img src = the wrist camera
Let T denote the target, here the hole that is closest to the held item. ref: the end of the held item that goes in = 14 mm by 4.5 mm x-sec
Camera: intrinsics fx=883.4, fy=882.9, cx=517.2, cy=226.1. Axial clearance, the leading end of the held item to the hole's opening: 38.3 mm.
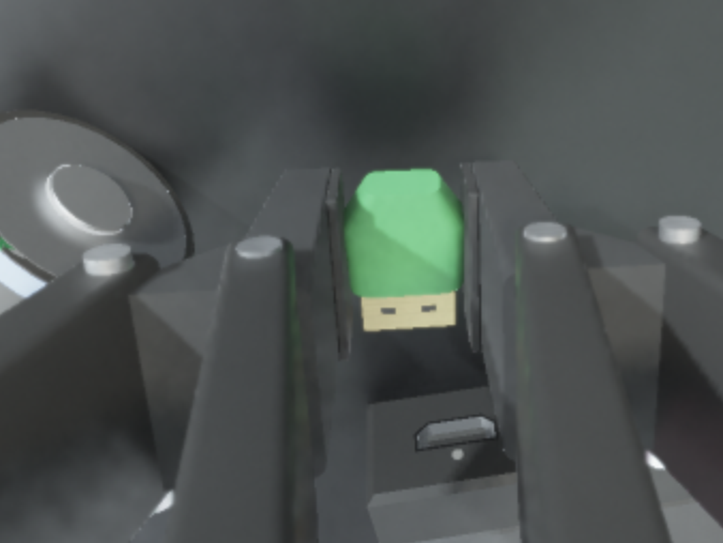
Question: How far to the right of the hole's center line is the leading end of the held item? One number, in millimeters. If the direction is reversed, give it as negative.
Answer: -3.8
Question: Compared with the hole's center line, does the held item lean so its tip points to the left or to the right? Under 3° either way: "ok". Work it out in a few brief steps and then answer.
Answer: Tip at (409, 318)
20 mm back along its center line: (404, 221)
If it were straight, that would be at (387, 222)
The difference has a component of 16.5 px to the right
At about 7.02 px/mm, that's 16.5 / 7.02 = 2.4 mm
Its back end leans asin(2.4 / 20) = 7° that way, so its tip points to the left
So: left
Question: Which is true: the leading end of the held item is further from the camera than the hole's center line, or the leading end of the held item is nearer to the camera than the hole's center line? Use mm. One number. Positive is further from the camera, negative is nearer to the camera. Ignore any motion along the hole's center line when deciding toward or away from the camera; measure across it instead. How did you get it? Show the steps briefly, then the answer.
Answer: Tip at (409, 318), hole at (455, 431)
Gap along the axis ≈ 38.3 mm
Pushed straight in, it lands at (441, 459)
Its miss has a component of 23.7 px nearer to the camera
Scale that way ≈ 4.36 px/mm
Offset = 23.7 / 4.36 = 5.4 mm
So: -5.4
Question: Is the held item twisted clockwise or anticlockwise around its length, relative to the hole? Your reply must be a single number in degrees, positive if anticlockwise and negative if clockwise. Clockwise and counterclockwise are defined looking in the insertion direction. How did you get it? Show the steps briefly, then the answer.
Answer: Across its tip, its midline runs from (364, 321) to (453, 315)
Matched to the hole, that would run from (364, 321) to (453, 315)
So it's rolled about 0°
So: 0
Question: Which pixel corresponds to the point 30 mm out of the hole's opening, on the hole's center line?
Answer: (434, 324)
